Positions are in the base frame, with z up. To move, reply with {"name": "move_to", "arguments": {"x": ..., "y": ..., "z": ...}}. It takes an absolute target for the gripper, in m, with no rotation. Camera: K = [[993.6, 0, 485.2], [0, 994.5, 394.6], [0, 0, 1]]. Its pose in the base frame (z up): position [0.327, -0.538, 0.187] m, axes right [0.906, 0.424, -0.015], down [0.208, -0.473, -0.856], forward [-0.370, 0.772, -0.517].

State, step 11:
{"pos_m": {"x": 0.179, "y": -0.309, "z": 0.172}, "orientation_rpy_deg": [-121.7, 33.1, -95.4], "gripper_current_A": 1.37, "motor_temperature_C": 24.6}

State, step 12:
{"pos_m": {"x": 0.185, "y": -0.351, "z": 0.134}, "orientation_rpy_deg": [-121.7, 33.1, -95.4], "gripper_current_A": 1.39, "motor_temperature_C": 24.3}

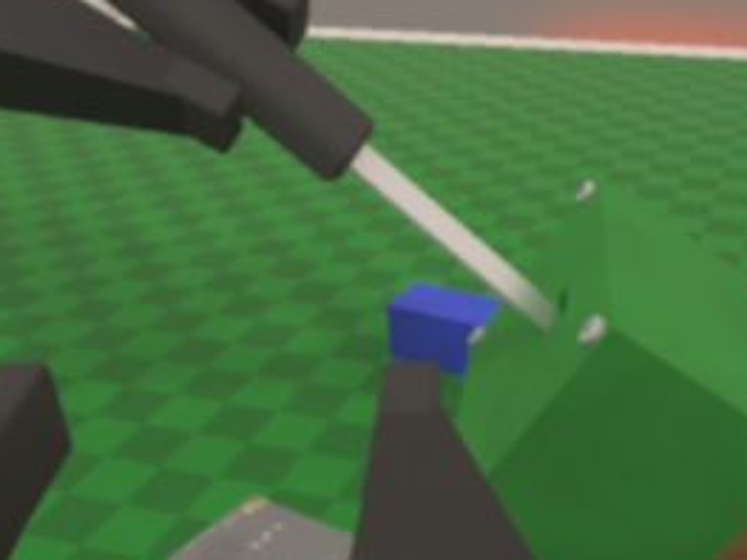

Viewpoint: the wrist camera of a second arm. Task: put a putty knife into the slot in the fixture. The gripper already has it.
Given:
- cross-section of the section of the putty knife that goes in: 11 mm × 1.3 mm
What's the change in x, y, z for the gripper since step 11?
{"x": 0.006, "y": -0.042, "z": -0.038}

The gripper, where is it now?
{"x": 0.185, "y": -0.351, "z": 0.134}
